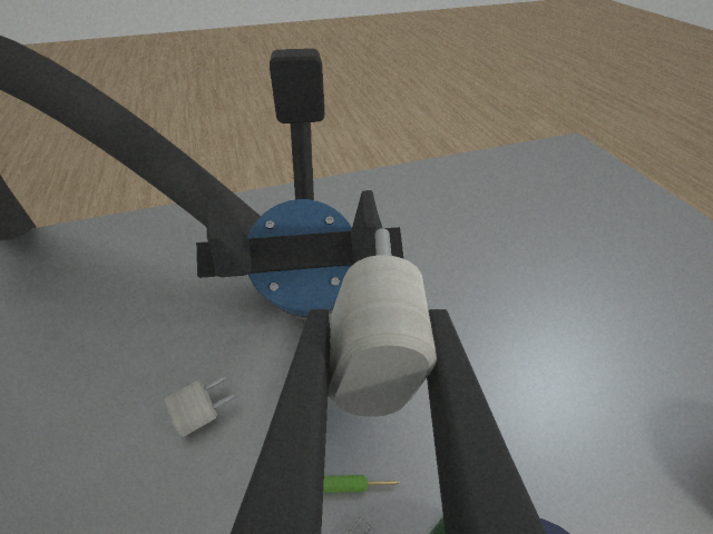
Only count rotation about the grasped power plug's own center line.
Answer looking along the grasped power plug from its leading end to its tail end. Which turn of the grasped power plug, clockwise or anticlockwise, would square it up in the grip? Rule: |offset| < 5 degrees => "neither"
Clockwise
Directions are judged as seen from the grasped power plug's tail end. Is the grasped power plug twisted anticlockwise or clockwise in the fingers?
Clockwise
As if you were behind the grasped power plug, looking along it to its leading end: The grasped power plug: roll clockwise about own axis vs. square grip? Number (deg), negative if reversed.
15
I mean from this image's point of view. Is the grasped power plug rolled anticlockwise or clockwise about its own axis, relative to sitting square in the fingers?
Clockwise
